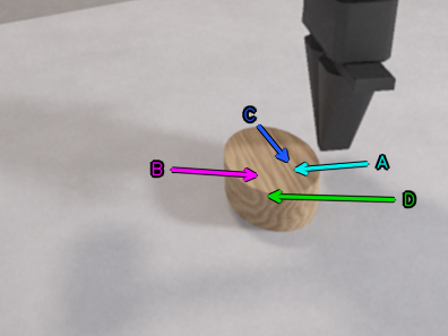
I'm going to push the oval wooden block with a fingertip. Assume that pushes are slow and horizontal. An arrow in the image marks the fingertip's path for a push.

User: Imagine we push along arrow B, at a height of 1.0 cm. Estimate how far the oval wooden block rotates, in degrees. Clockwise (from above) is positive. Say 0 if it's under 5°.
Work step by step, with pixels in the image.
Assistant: The push goes from (172, 169) to (254, 175).
In the image, it goes mostly right.
The center of mass is at (270, 175).
The push's line passes through the center of mass.
Pushing right, through the center of mass, slides it with almost no turn.
Answer: 0
